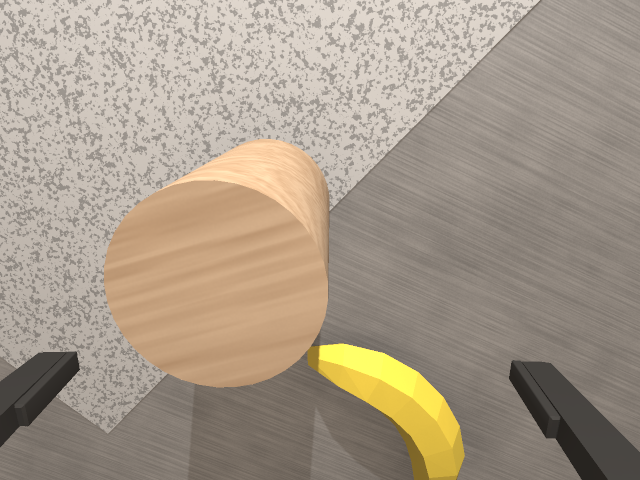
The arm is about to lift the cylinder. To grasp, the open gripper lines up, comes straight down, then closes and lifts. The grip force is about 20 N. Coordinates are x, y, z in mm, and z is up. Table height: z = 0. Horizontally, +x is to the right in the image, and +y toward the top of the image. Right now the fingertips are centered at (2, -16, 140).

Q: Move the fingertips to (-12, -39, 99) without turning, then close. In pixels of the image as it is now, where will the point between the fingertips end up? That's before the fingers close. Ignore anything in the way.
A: (263, 353)

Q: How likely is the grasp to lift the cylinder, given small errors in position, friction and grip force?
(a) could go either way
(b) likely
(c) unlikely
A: c

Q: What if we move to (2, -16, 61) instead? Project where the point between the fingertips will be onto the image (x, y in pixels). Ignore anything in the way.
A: (307, 256)

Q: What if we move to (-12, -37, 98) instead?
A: (265, 348)

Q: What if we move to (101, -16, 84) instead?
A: (579, 280)

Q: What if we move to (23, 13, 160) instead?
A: (394, 294)

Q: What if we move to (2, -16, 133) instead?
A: (294, 350)

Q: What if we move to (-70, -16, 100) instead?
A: (89, 294)

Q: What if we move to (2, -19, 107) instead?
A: (300, 316)
